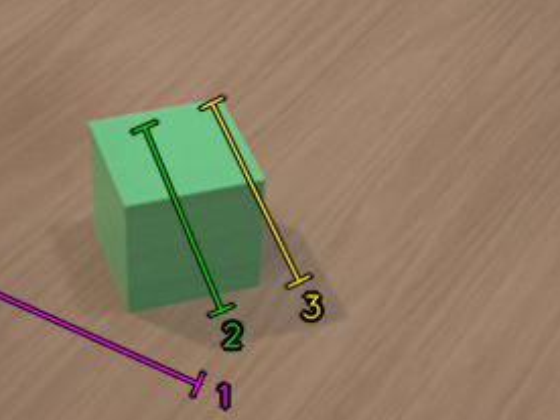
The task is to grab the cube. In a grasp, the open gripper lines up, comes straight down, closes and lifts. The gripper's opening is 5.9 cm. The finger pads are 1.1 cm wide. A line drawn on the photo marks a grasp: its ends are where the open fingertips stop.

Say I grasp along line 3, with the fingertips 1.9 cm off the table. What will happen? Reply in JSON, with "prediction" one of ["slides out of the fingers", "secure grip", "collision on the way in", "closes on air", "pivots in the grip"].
{"prediction": "secure grip"}
